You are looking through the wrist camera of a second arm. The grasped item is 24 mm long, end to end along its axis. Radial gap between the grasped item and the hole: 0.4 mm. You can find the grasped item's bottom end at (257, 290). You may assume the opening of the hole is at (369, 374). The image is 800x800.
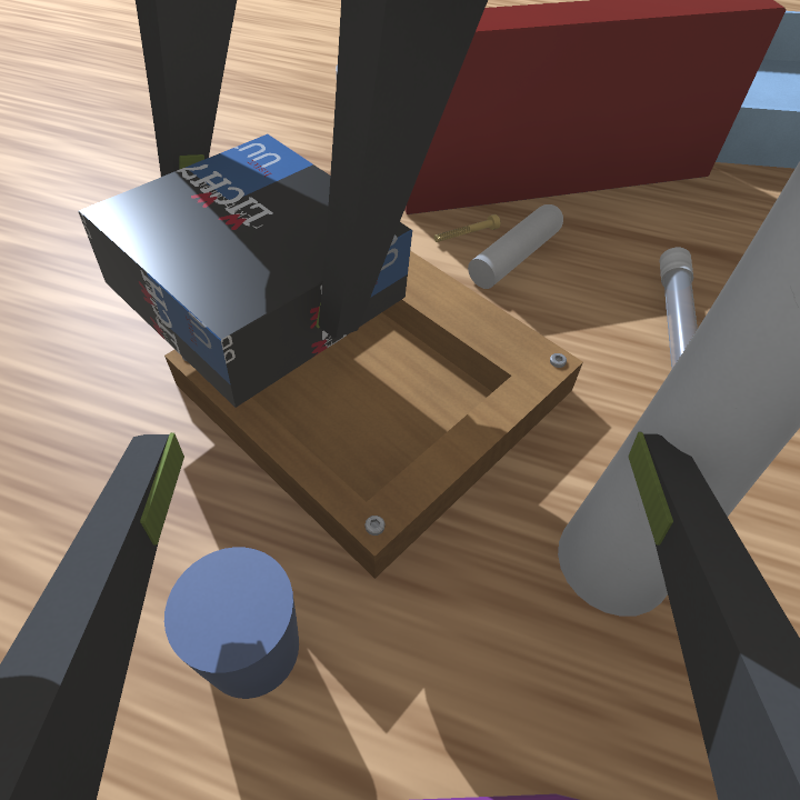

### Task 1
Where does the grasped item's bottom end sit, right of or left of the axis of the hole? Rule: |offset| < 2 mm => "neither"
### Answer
Left
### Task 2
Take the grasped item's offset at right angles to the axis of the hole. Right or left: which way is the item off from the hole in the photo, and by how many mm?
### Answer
Left, 28.8 mm
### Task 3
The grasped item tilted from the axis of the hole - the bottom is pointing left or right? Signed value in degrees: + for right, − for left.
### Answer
-2.9
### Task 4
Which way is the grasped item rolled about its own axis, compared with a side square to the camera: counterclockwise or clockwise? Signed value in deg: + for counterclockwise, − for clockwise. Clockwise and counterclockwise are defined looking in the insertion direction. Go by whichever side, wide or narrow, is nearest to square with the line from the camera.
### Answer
32.6
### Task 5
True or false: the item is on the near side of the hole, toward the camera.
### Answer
False
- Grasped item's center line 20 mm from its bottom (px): (249, 231)
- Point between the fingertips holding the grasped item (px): (253, 269)
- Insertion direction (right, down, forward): [-0.03, 0.61, 0.79]
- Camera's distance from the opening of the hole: 18.4 cm
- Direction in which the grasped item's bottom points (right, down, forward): [-0.08, 0.61, 0.79]
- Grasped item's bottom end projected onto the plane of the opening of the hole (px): (267, 339)
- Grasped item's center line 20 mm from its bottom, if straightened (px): (245, 231)
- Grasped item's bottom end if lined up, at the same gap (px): (368, 327)
